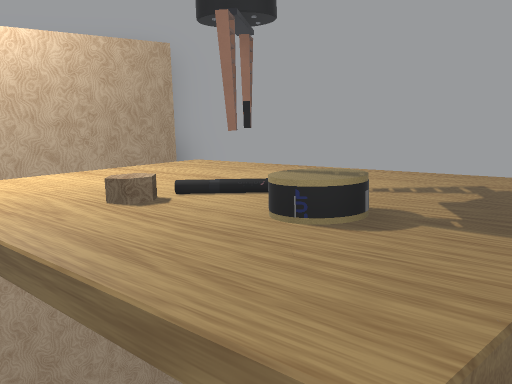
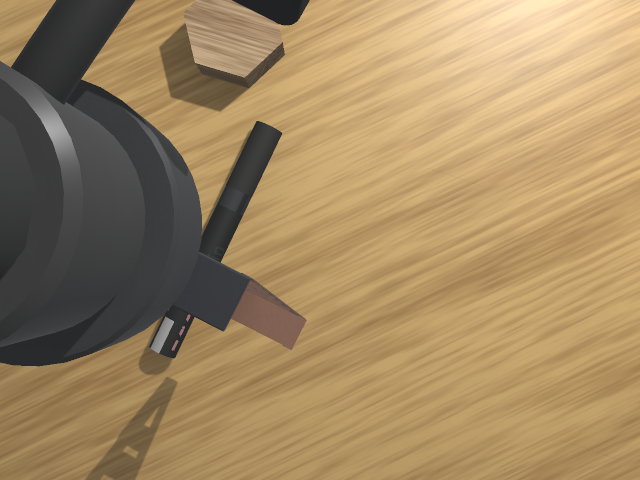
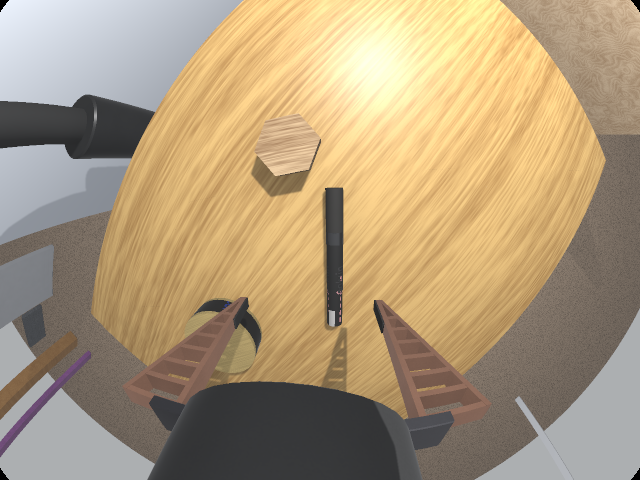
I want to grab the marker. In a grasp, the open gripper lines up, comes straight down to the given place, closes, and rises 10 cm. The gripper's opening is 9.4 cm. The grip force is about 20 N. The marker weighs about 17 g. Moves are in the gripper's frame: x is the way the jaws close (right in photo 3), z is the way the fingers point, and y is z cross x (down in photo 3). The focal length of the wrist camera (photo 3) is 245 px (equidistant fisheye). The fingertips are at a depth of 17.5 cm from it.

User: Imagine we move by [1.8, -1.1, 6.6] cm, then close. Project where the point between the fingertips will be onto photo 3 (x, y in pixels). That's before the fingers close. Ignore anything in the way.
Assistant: [332, 260]

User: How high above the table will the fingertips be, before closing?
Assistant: 0.6 cm

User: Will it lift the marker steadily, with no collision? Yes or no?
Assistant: Yes

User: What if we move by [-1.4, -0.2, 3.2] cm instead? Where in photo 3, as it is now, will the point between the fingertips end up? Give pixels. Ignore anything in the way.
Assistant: [295, 283]

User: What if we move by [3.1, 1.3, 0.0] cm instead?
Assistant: [351, 319]
